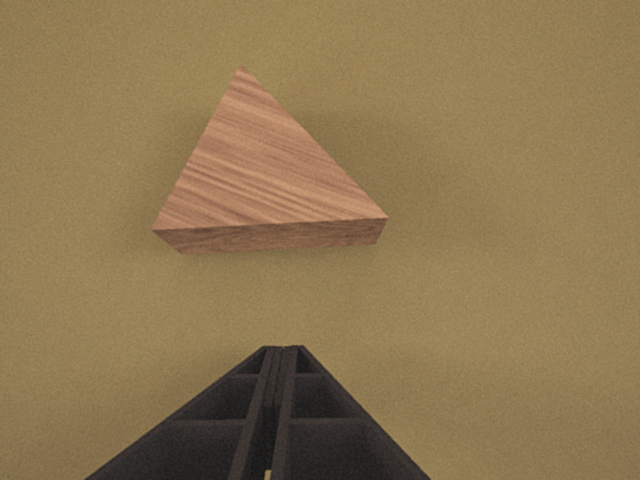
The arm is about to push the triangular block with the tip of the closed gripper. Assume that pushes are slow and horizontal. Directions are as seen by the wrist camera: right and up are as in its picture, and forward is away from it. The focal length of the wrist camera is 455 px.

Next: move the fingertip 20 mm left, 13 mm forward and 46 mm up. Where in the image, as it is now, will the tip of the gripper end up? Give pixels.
(225, 215)

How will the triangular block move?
It slides, and turns clockwise by about 20° (seen from above).
